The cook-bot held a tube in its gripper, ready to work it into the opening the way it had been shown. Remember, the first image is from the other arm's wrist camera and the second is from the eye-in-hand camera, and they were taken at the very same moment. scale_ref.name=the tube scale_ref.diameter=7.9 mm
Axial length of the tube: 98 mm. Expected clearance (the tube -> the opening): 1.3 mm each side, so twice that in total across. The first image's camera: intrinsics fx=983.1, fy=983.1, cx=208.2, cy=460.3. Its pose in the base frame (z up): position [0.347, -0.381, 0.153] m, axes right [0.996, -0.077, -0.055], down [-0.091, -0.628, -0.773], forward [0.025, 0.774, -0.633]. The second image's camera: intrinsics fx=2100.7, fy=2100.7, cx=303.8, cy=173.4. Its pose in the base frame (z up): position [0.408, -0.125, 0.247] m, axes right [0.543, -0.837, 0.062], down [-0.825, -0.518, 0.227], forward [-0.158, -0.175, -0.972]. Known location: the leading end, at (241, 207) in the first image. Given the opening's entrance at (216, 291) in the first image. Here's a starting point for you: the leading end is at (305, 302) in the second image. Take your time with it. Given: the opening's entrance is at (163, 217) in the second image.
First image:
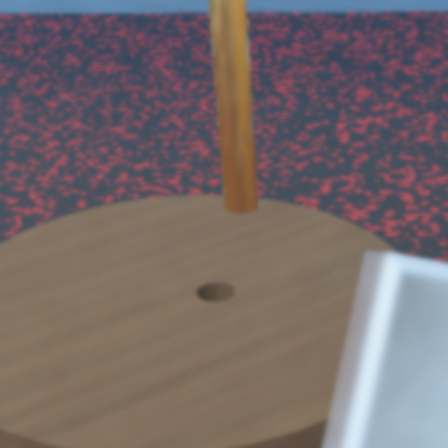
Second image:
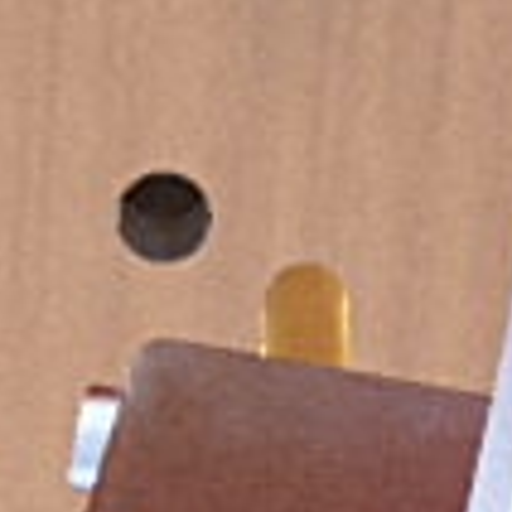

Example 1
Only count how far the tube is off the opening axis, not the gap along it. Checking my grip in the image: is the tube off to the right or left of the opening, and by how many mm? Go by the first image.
Right, 7.2 mm
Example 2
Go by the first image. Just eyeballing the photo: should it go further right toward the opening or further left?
It should go further left.
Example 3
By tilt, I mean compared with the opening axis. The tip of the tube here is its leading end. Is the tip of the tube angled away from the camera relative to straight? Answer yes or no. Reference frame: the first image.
no
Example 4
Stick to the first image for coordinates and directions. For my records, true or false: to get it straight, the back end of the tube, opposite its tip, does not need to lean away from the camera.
True
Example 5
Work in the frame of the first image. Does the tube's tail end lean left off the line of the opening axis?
yes
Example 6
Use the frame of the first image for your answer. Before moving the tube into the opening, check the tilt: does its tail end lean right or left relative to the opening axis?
left
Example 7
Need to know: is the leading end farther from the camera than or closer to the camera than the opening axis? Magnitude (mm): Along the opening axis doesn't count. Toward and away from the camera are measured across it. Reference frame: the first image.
closer, 11.7 mm
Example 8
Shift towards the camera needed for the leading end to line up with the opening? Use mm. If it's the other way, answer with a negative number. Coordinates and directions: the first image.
-11.7
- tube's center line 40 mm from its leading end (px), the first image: (228, 25)
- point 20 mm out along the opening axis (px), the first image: (212, 221)
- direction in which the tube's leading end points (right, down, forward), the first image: [0.09, 0.80, 0.59]
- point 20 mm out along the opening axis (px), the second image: (163, 267)
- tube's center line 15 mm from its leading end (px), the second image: (305, 348)
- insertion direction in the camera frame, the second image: [-0.06, -0.23, 0.97]
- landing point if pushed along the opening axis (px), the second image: (289, 227)
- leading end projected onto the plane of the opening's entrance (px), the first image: (245, 313)
